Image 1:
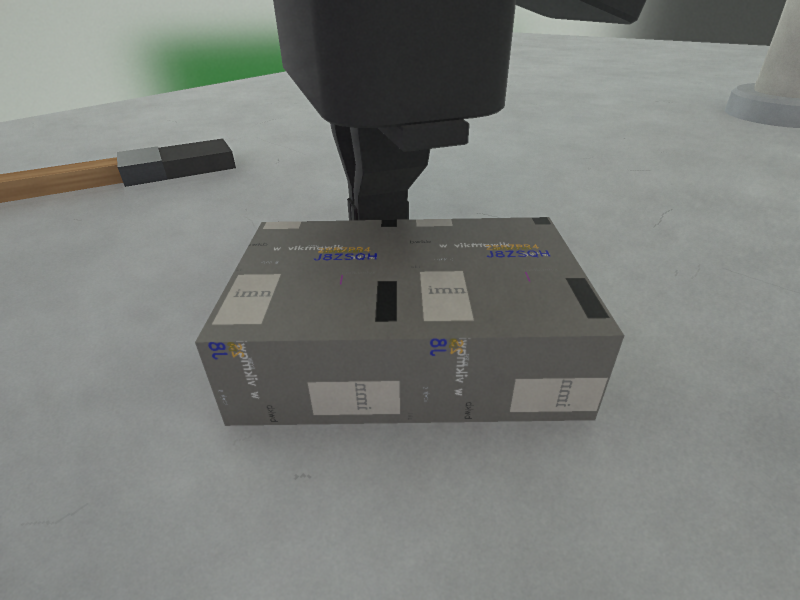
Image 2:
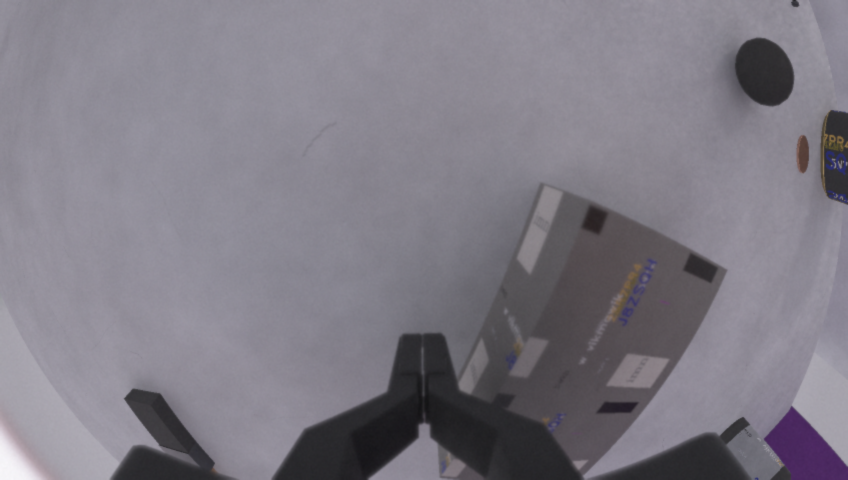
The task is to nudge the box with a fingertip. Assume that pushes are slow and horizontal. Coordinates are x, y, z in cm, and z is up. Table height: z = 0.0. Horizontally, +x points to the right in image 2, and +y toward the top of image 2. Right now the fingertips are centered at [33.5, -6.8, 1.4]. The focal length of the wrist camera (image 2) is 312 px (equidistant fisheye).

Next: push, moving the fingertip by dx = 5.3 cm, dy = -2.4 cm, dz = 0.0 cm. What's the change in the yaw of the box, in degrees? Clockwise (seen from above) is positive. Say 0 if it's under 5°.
-31
